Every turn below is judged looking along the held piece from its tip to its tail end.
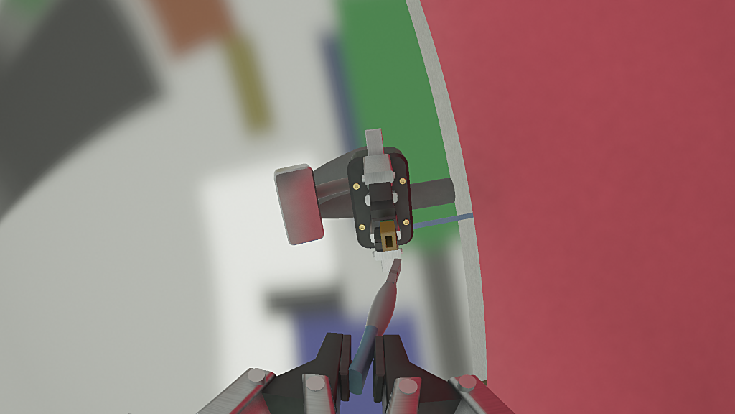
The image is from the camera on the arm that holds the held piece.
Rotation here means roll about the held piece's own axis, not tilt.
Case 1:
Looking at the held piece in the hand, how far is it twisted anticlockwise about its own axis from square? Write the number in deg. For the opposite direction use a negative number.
0
